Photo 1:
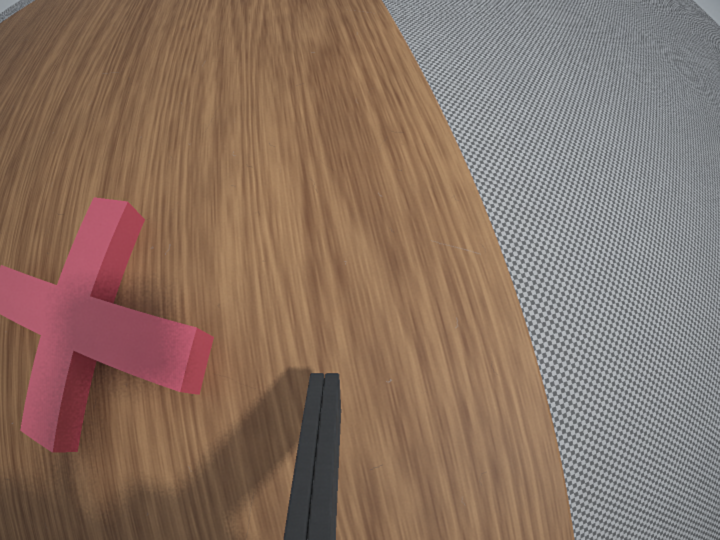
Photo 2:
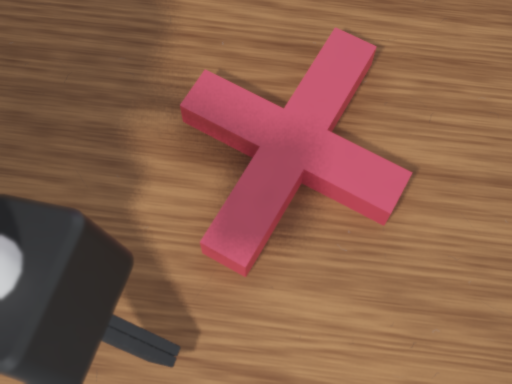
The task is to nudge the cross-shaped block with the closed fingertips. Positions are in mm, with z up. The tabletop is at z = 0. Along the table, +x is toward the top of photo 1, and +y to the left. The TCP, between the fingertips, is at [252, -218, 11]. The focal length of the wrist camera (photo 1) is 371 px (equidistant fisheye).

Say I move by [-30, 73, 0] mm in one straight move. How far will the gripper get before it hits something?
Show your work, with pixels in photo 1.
Path of the gripper's tip: [326, 391] to [116, 457]
Height above the table: 11 mm to 11 mm
Nothing is in the way.
Answer: All the way

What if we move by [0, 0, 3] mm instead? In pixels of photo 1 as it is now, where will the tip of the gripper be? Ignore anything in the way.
[325, 390]

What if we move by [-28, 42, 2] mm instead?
[192, 470]

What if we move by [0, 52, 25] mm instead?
[130, 372]
